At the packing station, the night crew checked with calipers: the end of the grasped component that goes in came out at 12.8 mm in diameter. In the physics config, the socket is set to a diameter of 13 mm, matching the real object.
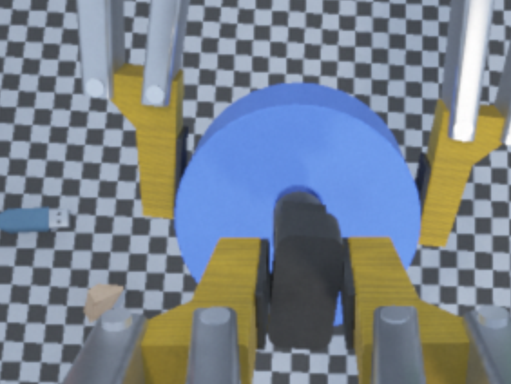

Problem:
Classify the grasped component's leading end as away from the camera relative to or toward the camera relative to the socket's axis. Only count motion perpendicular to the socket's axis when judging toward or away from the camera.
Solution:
Toward

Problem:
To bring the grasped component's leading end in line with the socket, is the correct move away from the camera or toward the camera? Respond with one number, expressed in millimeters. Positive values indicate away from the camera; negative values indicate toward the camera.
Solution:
4.4

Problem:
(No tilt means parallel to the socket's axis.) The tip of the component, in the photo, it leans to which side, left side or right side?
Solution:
left

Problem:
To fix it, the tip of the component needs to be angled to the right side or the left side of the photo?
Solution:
It needs to be angled to the right side.
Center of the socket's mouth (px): (298, 210)
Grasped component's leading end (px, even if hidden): (298, 215)
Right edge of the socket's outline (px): (323, 210)
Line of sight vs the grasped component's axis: 22°
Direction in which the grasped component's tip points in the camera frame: [-0.05, -0.41, 0.91]
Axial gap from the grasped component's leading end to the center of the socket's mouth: 14.0 mm
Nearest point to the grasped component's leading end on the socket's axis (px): (298, 231)
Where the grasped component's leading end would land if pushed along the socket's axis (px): (298, 194)
